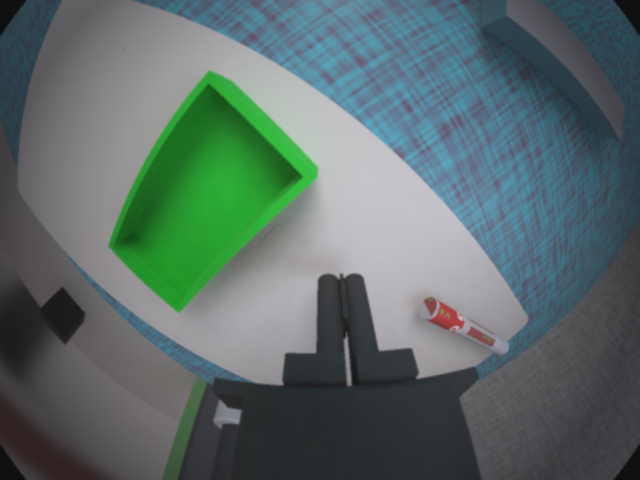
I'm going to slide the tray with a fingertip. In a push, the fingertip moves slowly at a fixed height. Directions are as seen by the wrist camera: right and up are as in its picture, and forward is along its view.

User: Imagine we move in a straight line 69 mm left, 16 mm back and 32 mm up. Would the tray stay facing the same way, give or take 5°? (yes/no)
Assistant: yes
